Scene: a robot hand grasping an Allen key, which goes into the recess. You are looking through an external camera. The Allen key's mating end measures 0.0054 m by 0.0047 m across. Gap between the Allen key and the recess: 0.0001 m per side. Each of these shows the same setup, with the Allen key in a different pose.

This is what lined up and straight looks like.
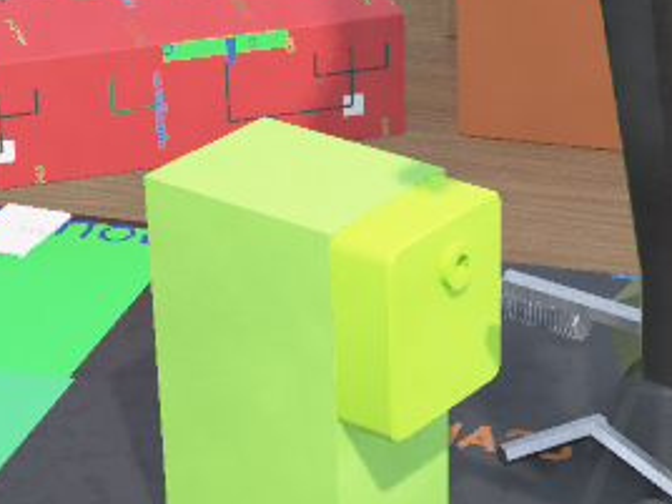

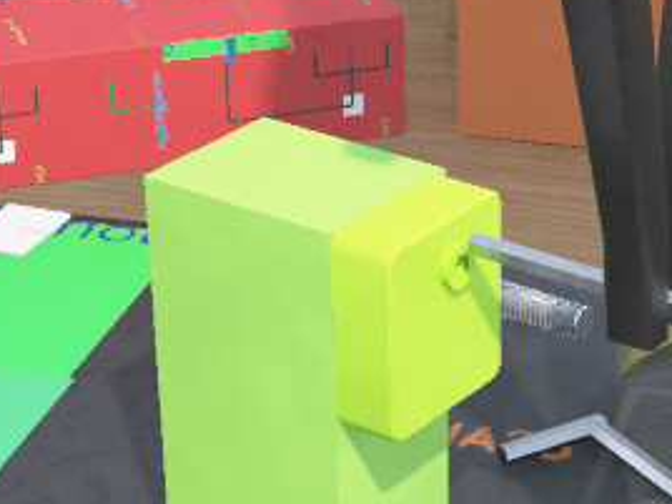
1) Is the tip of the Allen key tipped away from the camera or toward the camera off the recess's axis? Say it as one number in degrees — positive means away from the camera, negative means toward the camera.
0.0

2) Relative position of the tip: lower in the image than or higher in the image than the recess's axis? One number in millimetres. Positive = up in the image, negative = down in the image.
5.2

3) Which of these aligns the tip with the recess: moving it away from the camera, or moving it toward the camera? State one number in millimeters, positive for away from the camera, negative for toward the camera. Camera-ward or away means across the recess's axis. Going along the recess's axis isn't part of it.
3.3

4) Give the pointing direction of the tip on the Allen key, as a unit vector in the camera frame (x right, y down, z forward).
[-0.81, -0.25, 0.53]

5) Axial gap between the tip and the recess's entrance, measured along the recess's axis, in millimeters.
3.0 mm
